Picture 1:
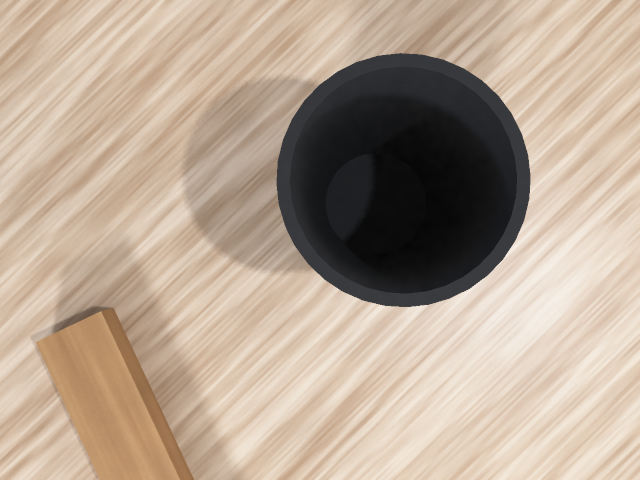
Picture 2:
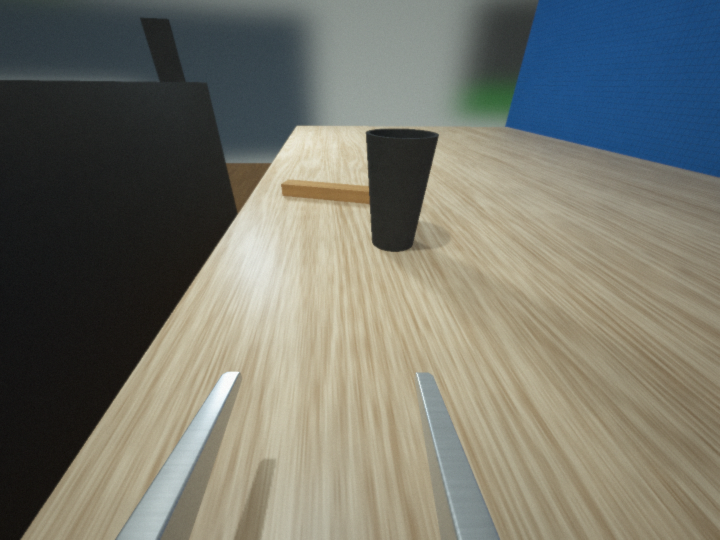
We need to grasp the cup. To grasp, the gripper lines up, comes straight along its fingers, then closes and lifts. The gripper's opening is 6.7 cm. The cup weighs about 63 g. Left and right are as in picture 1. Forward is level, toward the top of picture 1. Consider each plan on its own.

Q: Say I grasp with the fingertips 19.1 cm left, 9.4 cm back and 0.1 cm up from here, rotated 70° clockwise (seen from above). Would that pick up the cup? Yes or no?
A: Yes

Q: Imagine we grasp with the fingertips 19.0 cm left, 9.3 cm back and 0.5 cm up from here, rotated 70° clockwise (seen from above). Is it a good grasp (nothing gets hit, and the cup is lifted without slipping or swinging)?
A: Yes.

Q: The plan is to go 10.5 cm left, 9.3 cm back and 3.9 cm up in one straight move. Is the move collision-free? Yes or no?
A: Yes

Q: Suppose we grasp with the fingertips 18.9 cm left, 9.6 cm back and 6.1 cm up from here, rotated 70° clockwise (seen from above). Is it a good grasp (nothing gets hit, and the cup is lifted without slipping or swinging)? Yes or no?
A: No

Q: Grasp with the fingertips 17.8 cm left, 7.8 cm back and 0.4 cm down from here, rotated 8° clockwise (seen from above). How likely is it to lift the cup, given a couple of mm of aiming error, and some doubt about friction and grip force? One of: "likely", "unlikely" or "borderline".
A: unlikely

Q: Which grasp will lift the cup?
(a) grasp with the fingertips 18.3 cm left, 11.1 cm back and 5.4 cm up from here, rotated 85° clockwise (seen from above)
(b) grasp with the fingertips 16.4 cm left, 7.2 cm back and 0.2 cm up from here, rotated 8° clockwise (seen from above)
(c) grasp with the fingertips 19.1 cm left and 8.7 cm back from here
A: (c)

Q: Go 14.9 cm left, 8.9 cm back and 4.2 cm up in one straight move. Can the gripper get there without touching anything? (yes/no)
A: yes

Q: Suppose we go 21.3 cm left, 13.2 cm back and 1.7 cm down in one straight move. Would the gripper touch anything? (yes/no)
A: yes

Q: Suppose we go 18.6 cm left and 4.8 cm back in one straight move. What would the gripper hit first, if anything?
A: Nothing
